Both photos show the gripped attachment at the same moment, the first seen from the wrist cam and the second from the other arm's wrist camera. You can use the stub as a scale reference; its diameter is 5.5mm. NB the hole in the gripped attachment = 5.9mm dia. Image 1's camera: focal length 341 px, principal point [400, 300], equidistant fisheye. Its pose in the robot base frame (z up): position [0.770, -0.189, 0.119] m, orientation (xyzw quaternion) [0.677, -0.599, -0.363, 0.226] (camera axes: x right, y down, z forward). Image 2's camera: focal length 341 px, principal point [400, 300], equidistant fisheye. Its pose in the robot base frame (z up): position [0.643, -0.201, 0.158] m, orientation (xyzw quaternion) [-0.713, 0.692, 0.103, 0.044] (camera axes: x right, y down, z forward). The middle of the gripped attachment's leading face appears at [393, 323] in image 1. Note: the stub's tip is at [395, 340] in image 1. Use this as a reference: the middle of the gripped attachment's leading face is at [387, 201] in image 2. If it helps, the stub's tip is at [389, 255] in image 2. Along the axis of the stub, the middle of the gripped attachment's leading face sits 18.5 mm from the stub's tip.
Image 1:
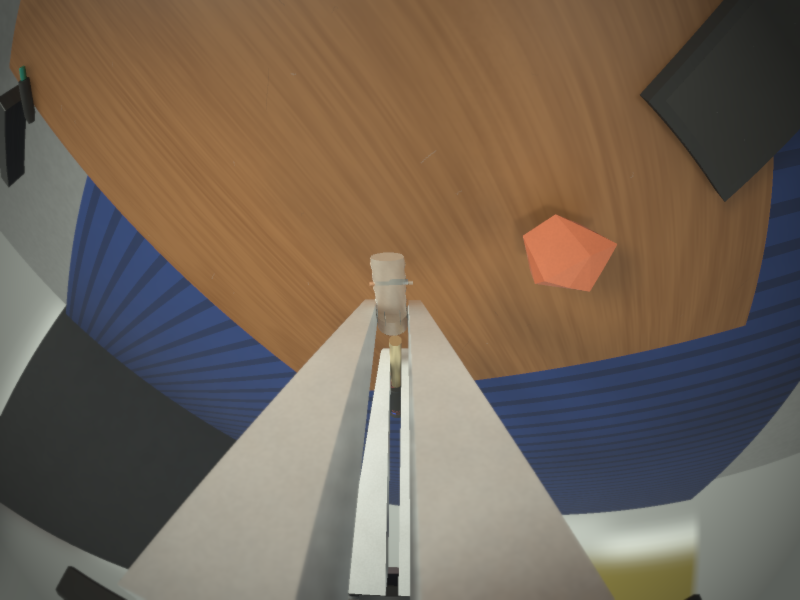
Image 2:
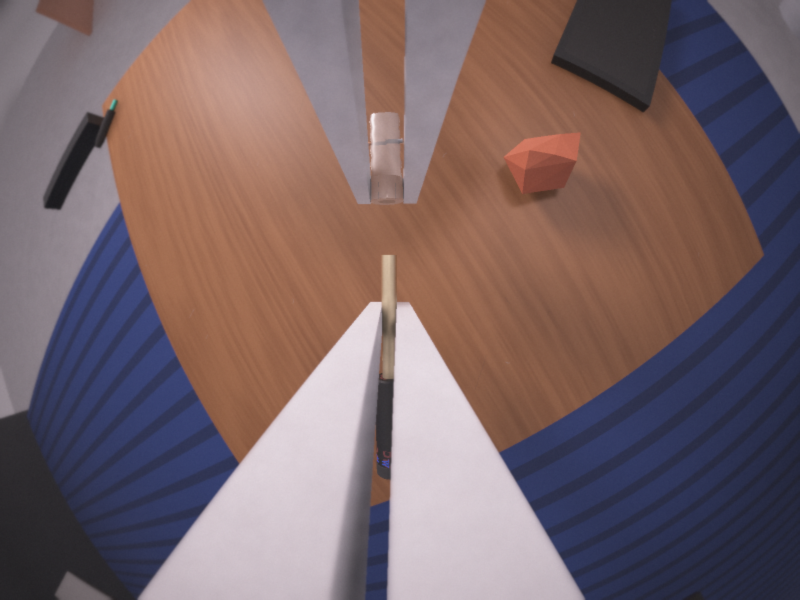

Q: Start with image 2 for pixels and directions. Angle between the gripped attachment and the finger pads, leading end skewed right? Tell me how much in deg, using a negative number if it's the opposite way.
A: 2.1
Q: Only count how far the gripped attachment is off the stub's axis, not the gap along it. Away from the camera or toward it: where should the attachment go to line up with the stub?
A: Away from it
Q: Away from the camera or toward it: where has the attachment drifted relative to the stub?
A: Toward it
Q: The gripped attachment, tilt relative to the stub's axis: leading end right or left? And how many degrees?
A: Right, 2.0 degrees
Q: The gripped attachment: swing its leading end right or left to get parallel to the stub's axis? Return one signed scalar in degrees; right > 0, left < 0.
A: -2.0
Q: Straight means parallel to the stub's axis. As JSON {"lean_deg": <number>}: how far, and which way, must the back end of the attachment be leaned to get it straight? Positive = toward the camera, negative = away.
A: {"lean_deg": 3.1}
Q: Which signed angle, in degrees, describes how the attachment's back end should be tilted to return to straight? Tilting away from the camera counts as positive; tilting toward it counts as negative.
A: -3.1°
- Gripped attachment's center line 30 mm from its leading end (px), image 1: [387, 265]
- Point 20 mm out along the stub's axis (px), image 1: [394, 313]
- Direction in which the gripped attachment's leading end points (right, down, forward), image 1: [0.04, 0.65, 0.76]
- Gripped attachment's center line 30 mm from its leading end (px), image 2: [384, 123]
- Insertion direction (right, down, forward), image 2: [0.00, 0.99, 0.13]
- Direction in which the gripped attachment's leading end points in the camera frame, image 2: [0.04, 1.00, 0.08]
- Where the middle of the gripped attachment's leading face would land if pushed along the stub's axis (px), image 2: [387, 255]
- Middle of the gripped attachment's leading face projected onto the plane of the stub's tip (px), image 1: [393, 347]
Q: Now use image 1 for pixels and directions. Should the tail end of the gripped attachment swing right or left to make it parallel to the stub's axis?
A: Right
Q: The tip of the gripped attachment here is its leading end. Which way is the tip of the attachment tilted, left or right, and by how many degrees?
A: Right, 2.0 degrees
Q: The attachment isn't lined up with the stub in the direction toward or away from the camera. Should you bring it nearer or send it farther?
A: Farther
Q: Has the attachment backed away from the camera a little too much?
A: No
